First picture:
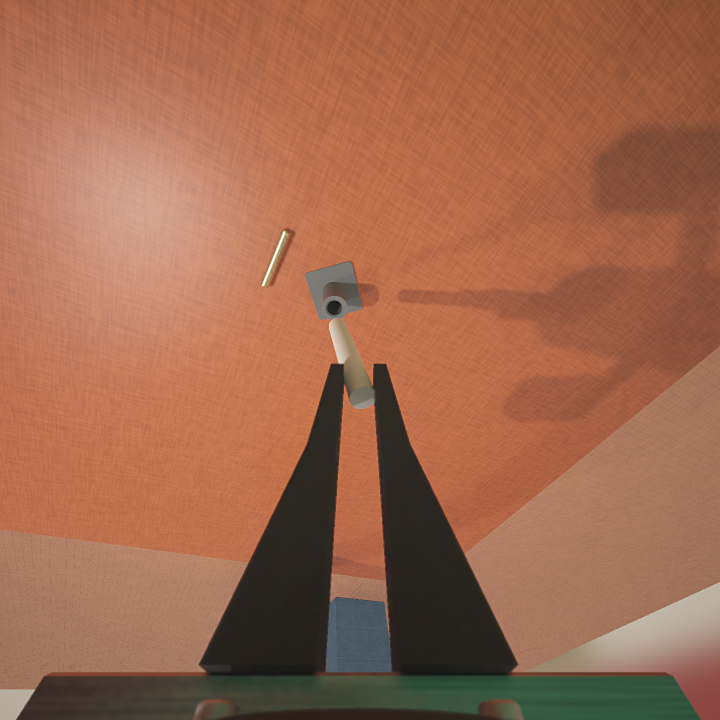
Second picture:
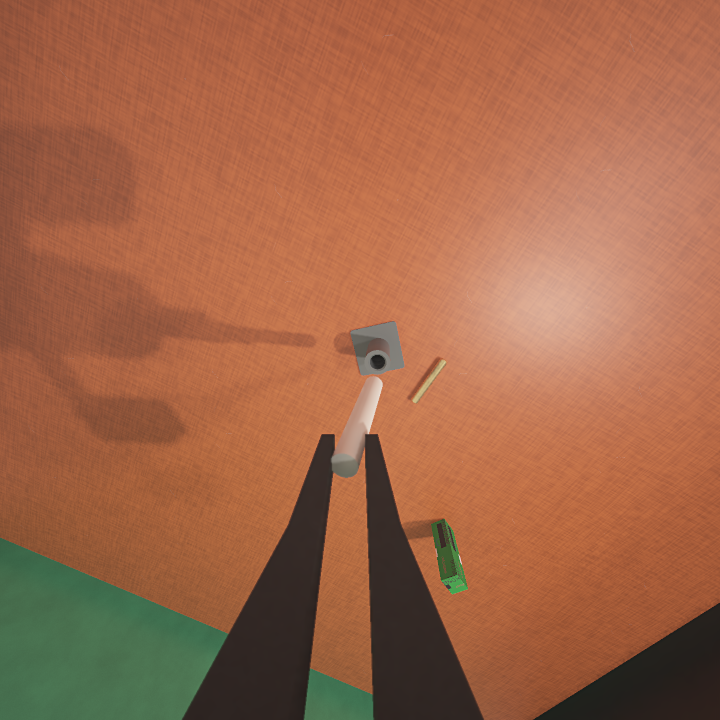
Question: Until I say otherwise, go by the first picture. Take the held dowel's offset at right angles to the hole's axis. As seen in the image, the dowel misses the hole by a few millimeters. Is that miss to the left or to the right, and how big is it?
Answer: To the right, 1 mm
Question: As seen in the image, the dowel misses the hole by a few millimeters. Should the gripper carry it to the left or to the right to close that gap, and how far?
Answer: To the left, 1 mm
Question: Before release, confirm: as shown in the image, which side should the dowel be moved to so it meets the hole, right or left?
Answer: Left
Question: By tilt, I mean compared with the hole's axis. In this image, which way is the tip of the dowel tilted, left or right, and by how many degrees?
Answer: Left, 6 degrees
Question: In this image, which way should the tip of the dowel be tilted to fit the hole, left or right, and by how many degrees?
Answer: Right, 6 degrees
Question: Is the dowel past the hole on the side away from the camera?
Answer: No
